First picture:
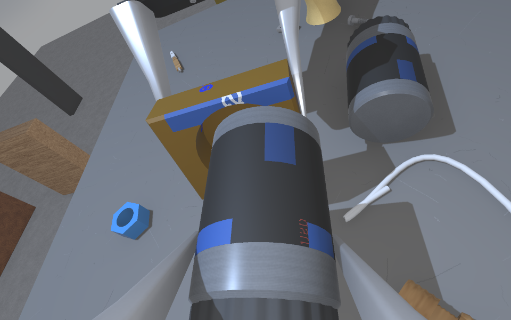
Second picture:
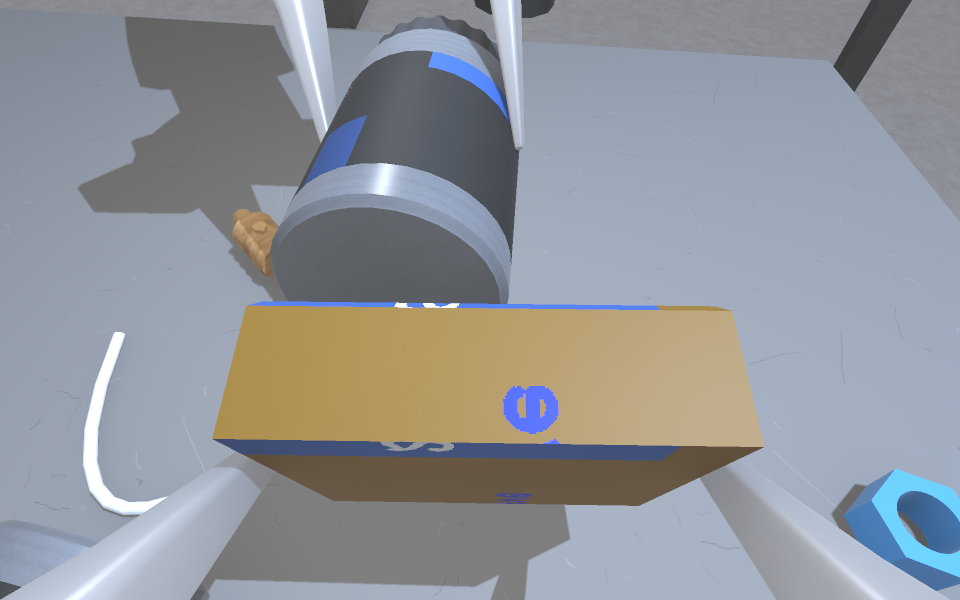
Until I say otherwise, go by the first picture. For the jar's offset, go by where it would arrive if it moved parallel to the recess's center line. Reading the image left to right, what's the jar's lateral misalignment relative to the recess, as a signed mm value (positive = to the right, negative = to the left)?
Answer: +11 mm
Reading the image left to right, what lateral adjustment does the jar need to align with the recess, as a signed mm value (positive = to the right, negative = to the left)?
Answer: -11 mm
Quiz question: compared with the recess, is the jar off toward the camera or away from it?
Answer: Toward it
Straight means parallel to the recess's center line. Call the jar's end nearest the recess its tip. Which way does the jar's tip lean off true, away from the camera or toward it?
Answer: Toward
